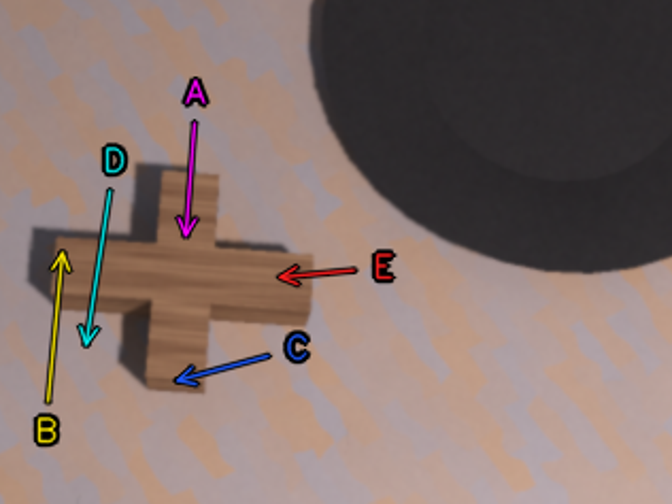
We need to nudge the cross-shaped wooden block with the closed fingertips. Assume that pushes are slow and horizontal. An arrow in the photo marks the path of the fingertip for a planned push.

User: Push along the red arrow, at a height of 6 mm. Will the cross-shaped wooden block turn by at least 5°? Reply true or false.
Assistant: false
